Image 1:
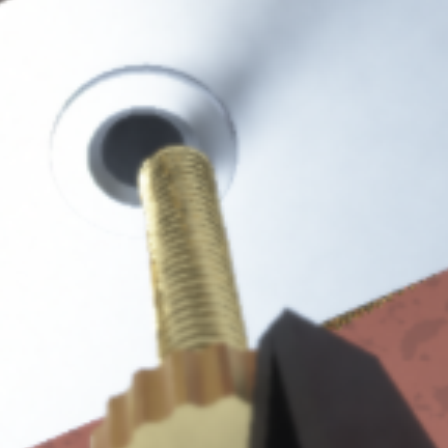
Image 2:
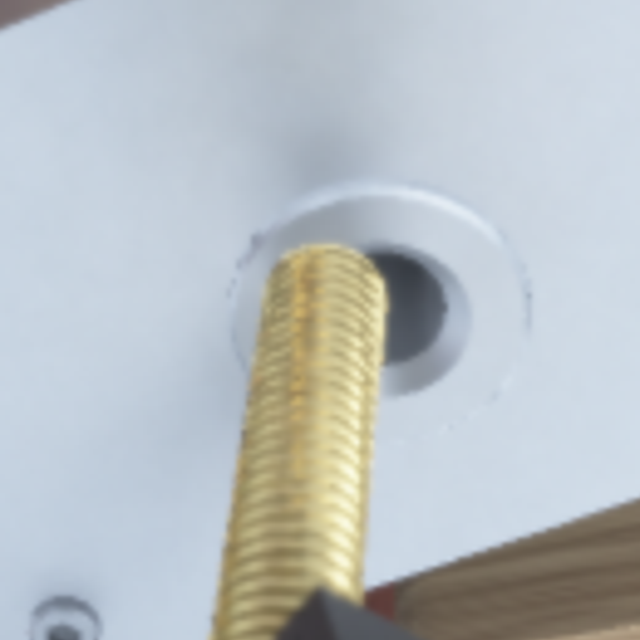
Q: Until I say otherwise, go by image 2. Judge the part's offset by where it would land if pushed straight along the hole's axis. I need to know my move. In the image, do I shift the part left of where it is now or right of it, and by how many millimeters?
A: Right of it, 3.5 mm
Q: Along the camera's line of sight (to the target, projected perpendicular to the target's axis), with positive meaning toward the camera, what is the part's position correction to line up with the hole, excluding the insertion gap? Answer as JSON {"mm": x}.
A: {"mm": -2.3}
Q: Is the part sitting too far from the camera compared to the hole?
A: No
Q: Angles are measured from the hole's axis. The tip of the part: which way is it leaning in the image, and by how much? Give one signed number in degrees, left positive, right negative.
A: -2°
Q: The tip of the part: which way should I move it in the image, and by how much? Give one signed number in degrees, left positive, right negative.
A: 2°
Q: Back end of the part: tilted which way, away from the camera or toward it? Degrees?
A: Away from the camera, 2°
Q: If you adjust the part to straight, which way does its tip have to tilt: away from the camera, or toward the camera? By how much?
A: Away from the camera, 2 degrees
